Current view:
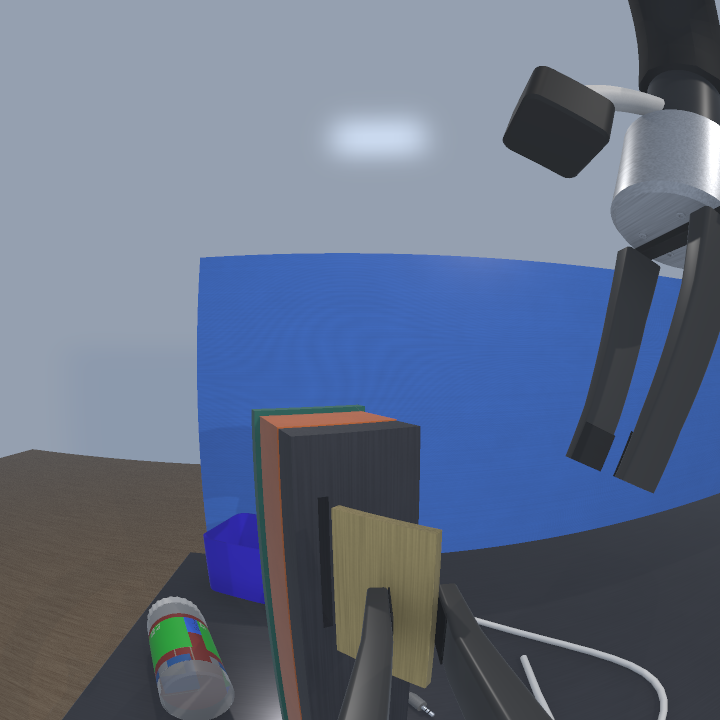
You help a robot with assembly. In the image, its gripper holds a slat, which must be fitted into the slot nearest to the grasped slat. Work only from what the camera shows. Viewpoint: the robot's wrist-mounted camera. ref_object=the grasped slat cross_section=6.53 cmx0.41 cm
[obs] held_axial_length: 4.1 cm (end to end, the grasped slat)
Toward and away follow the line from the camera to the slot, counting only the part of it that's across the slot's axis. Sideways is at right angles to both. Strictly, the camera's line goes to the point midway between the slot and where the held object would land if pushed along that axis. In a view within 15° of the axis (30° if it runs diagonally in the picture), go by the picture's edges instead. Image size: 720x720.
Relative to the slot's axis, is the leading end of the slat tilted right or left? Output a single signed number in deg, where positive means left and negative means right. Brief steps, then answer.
Leading end at [337, 584]
30 mm back along its center line: [404, 609]
If it were straight, that would be at [372, 625]
The difference has a component of 35.7 px right
At about 3.0 px/mm, that's 35.7 / 3.0 = 11.9 mm
Its back end leans asin(11.9 / 30) = 23° that way, so its leading end points left
Answer: 23

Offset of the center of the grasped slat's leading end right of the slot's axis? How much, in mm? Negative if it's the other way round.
-0.6

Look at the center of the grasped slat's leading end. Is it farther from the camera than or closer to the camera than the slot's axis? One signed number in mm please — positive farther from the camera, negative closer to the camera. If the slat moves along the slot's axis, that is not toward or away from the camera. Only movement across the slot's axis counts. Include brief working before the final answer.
Leading end at [337, 584], slot at [325, 567]
Gap along the axis ≈ 20.5 mm
Pushed straight in, it lands at [319, 561]
Its miss has a component of 8.3 px closer to the camera
Scale that way ≈ 1.94 px/mm
Offset = 8.3 / 1.94 = 4.3 mm
Answer: -4.3
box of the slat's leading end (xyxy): [331, 505, 343, 649]
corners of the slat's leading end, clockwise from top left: [331, 507], [338, 505], [343, 645], [336, 649]
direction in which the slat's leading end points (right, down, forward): [-0.79, 0.02, 0.62]
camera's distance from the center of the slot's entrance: 17.9 cm
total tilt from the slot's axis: 27°
